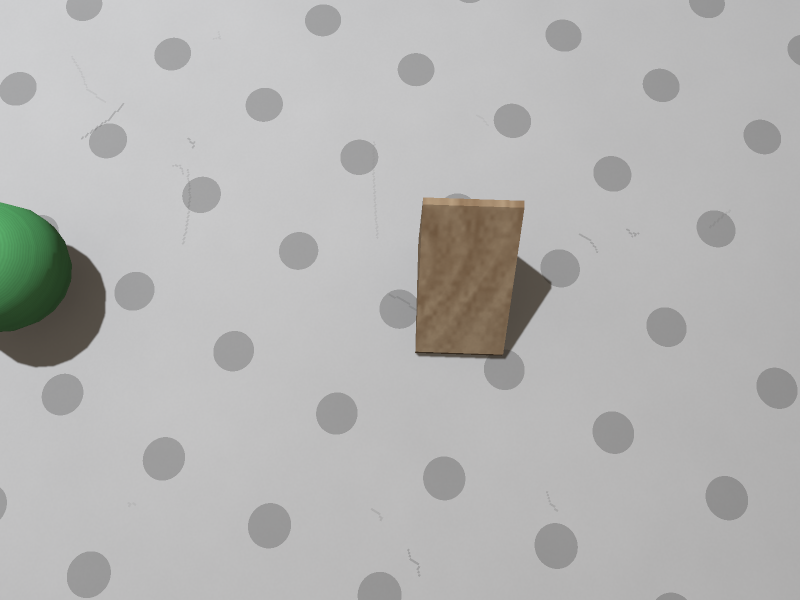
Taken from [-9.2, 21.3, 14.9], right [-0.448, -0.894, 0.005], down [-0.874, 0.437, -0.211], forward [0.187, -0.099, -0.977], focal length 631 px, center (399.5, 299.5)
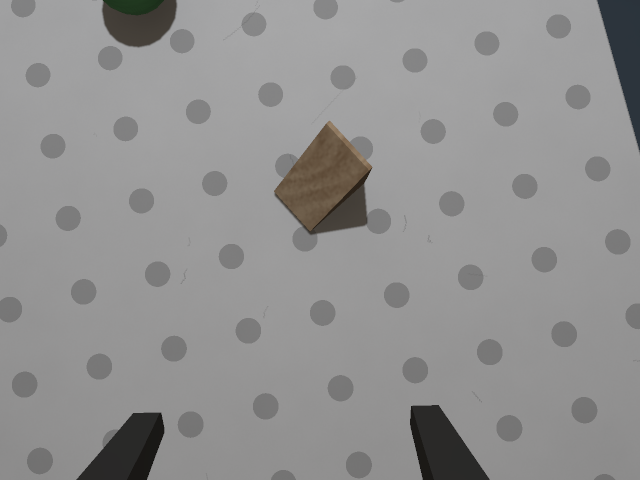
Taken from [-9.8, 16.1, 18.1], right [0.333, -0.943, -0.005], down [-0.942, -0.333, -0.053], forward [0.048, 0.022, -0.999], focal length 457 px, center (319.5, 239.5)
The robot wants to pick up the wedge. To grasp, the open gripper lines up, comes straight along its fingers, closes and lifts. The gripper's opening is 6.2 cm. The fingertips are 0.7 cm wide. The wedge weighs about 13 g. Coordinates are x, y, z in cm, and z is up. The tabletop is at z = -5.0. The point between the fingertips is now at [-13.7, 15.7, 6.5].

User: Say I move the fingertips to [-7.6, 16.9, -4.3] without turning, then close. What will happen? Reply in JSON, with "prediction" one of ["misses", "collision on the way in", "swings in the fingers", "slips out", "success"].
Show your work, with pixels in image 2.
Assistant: Open fingertips: [258, 218] and [384, 214]
Their height above the table: 0.7 cm
Way in: clear.
The fingers overlap it by 0.6 cm from their tips.
They meet a corner or a slope.
That's too steep for friction to hold.
Answer: {"prediction": "slips out"}

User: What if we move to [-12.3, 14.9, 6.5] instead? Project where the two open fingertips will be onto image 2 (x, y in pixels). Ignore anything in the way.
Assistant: [209, 379] and [455, 372]

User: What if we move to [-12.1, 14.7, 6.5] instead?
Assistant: [221, 373] and [467, 366]

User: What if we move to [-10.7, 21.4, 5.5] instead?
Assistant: [20, 233] and [242, 226]

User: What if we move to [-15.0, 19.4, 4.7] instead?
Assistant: [50, 397] and [263, 391]

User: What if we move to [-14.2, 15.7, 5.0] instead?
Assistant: [174, 421] and [394, 415]

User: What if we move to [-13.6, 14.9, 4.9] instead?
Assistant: [209, 407] and [426, 402]

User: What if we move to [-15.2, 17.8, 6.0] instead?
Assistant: [72, 441] and [310, 435]
